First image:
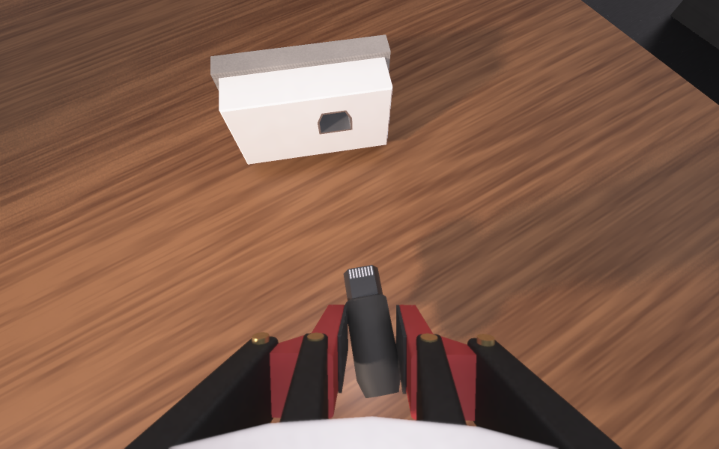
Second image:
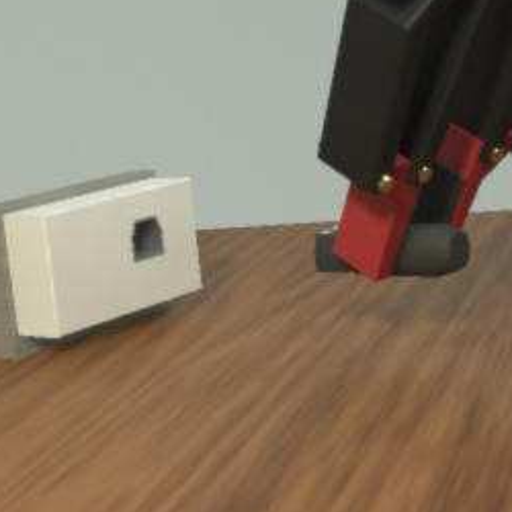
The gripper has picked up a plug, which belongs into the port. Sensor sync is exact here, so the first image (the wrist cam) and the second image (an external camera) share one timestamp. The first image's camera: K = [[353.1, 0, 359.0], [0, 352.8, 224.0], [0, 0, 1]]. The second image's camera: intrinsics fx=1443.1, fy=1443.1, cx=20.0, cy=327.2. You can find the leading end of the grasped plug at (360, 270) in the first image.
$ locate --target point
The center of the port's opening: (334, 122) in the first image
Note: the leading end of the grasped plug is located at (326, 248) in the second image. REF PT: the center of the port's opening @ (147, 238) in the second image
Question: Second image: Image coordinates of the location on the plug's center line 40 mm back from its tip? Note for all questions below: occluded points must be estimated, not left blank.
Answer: (443, 250)

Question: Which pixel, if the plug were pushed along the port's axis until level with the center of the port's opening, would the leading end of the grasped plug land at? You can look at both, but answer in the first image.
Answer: (335, 125)

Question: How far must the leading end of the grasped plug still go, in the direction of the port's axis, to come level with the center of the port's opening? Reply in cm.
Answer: 7.3 cm

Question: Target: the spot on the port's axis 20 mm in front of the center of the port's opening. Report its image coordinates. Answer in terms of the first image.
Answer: (341, 157)

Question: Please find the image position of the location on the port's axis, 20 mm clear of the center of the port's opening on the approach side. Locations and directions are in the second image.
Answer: (192, 239)

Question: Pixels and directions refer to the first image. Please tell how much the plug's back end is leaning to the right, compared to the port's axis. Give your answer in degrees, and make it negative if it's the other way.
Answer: 0

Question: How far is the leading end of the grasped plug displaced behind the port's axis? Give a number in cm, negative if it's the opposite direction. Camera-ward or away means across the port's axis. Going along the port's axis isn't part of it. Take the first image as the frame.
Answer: 0.2

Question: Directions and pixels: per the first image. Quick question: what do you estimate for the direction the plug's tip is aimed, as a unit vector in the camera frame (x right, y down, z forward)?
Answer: [-0.16, -0.90, 0.40]

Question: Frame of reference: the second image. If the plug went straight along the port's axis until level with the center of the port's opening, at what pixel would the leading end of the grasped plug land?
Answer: (147, 244)

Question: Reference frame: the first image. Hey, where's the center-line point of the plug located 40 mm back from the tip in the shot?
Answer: (379, 378)

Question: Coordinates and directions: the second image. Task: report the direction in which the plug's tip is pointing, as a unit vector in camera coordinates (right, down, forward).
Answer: [-0.69, -0.06, 0.72]

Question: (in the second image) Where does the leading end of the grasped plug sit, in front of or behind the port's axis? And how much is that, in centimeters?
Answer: 0.0 cm
